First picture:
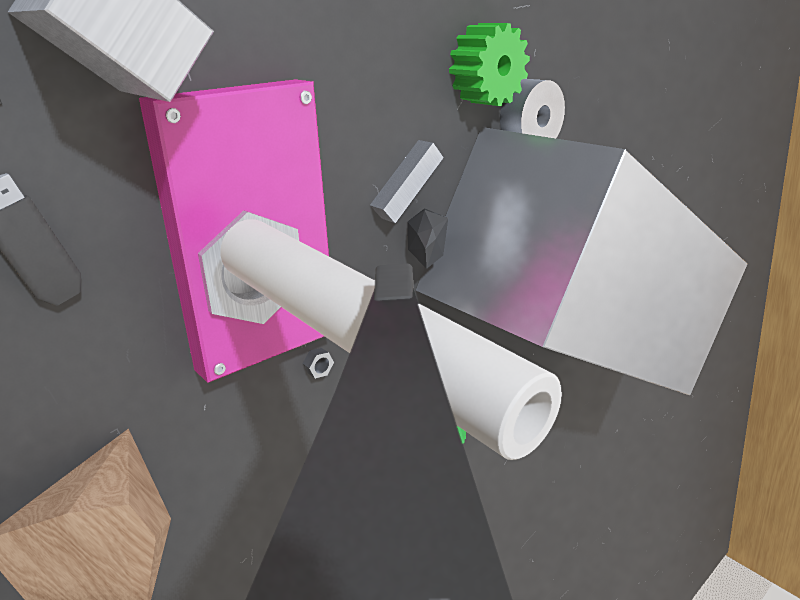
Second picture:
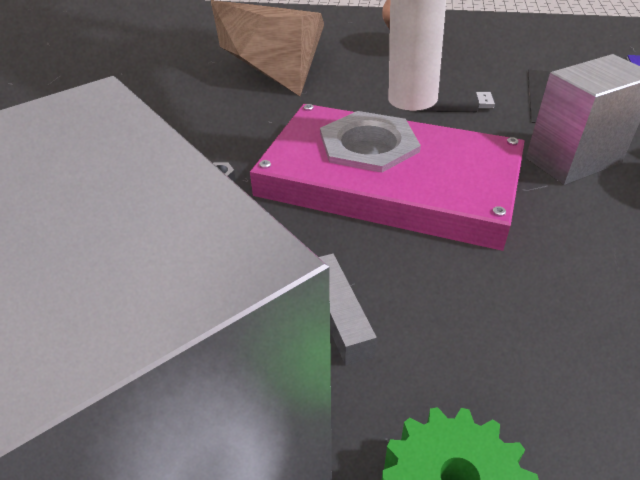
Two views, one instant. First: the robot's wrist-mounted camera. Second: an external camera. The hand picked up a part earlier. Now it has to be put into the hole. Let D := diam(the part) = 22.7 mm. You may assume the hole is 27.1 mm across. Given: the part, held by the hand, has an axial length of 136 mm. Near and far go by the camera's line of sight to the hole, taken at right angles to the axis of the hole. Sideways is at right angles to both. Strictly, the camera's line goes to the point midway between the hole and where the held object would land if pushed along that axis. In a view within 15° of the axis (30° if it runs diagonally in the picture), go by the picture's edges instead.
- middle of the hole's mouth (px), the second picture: [369, 136]
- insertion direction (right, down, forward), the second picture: [0.02, 0.73, 0.68]
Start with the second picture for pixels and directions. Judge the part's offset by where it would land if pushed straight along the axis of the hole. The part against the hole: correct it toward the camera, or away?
toward the camera
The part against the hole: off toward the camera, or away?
away
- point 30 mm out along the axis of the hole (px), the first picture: [293, 291]
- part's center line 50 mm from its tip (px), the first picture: [323, 293]
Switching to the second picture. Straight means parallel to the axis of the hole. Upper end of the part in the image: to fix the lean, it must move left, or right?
right
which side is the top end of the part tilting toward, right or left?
left
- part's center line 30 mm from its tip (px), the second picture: [416, 34]
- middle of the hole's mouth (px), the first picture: [256, 270]
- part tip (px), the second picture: [412, 98]
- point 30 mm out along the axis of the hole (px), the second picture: [371, 78]
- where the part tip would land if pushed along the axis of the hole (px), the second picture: [409, 131]
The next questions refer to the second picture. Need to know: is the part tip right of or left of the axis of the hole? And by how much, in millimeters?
right, 19 mm
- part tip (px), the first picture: [248, 248]
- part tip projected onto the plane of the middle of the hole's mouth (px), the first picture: [226, 237]
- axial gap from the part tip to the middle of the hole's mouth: 18 mm
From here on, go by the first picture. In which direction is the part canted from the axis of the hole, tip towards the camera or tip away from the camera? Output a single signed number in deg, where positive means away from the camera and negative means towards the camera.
-2.2
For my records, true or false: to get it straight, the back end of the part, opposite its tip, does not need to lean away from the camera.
True
